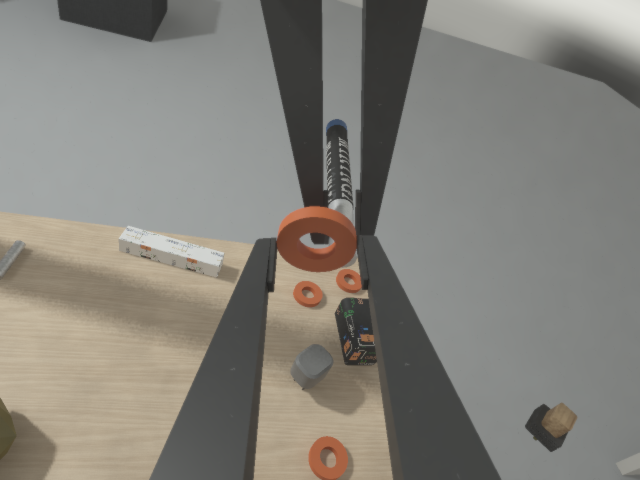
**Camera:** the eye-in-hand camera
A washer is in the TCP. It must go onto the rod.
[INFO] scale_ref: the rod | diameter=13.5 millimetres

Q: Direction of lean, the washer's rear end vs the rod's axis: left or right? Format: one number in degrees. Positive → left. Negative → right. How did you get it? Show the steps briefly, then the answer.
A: Leading end at [317, 235]
10 mm back along its center line: [316, 251]
If it were straight, that would be at [317, 251]
The difference has a component of 1.0 px left
At about 2.3 px/mm, that's 1.0 / 2.3 = 0.4 mm
Its rear end leans asin(0.4 / 10) = 2° that way, so its leading end points right
So: 2

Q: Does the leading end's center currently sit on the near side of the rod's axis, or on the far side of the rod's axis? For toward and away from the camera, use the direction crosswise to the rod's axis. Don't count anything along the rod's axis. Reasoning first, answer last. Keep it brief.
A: Leading end at [317, 235], rod at [342, 258]
Gap along the axis ≈ 1.1 mm
Pushed straight on, it lands at [317, 233]
Its miss has a component of 24.9 px to the near side
Scale that way ≈ 1.53 px/mm
Offset = 24.9 / 1.53 = 16.3 mm
So: near side
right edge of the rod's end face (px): [356, 258]
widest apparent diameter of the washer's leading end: 78 px
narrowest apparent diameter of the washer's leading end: 55 px
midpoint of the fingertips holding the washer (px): [316, 241]
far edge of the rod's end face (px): [342, 267]
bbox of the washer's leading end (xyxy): [278, 206, 356, 261]
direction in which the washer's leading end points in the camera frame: [0.05, -0.71, 0.70]
